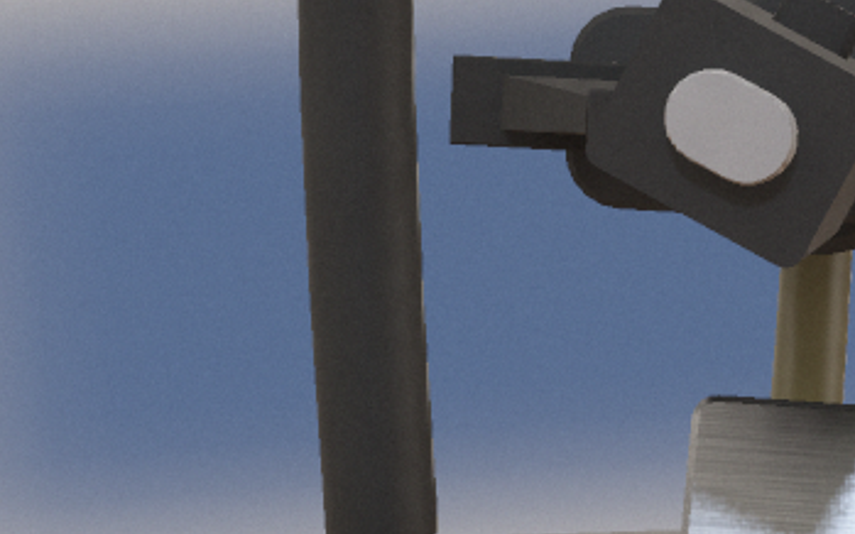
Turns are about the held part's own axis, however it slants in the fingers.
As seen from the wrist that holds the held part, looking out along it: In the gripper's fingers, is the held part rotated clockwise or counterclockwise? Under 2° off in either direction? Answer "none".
Counterclockwise
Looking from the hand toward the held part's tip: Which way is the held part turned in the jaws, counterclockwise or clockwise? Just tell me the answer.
Counterclockwise
